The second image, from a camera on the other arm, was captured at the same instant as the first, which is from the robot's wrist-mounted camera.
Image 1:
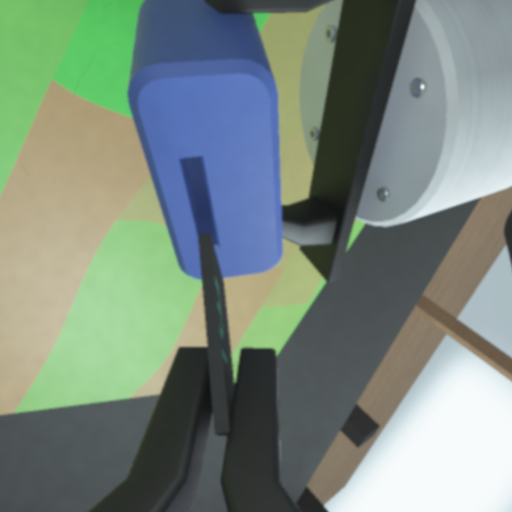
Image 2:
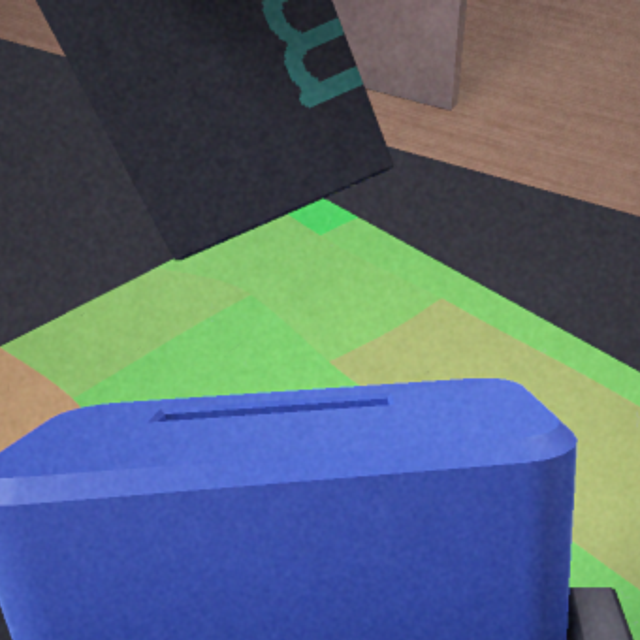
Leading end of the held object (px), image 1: (212, 260)
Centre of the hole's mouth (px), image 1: (200, 207)
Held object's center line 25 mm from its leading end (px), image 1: (225, 392)
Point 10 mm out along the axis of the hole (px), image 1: (202, 238)
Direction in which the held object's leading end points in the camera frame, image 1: [-0.17, -0.92, 0.34]
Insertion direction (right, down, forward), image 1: [-0.20, -0.75, 0.63]
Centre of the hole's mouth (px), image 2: (275, 406)
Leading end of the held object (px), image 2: (285, 214)
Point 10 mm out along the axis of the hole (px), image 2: (263, 319)
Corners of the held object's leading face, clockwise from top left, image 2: (175, 262), (394, 166), (393, 168), (180, 261)
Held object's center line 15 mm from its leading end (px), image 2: (211, 52)
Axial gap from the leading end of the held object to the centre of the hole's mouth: 20.6 mm
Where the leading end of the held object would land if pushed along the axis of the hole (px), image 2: (307, 409)
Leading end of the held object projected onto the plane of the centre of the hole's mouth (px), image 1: (207, 193)
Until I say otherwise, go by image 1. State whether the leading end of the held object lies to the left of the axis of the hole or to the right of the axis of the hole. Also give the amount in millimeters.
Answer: Right, 1.7 mm
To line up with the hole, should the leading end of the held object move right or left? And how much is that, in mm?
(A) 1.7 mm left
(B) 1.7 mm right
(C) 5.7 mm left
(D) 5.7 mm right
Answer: A
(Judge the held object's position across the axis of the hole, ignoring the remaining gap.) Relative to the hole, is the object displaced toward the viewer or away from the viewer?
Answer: Toward the viewer
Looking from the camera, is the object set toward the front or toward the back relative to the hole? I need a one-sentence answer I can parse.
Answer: It is set toward the front.
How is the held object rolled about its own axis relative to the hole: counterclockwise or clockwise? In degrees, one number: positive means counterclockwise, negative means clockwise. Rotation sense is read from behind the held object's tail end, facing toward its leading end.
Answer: 0
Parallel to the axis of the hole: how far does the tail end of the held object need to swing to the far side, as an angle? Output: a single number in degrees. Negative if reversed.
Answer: -19
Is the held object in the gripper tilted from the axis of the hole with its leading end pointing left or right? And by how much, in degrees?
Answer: Left, 1°
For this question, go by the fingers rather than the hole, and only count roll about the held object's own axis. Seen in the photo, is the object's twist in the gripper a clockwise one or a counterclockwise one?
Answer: It's a clockwise twist.
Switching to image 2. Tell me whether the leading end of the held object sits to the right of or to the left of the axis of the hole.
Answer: Right
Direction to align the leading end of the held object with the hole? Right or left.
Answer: Left
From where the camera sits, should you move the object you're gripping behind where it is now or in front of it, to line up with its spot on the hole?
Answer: Behind
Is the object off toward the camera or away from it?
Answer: toward
